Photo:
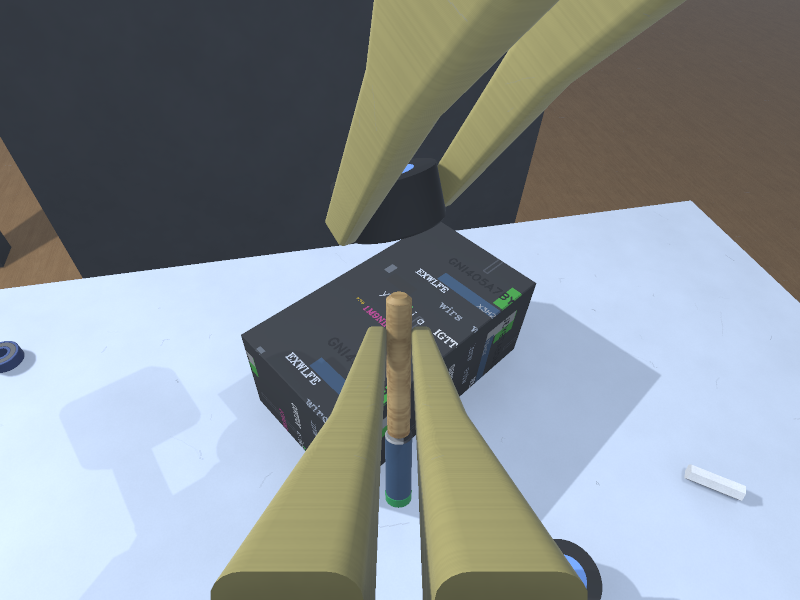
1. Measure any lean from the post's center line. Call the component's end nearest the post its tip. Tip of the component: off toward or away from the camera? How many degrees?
Toward, 2°
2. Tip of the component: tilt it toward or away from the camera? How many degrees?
Away, 2°
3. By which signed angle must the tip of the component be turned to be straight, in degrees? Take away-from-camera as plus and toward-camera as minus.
+2°
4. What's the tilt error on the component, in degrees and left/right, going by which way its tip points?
13° right
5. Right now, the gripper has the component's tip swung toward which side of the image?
Right
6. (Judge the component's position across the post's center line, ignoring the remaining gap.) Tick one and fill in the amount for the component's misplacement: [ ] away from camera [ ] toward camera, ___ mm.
Away from camera, 8.2 mm
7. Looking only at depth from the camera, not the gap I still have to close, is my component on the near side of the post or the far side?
It's on the far side.
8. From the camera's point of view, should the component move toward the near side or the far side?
Toward the near side.
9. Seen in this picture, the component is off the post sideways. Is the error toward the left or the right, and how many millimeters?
Toward the left, 1.2 mm
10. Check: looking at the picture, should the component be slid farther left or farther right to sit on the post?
Farther right
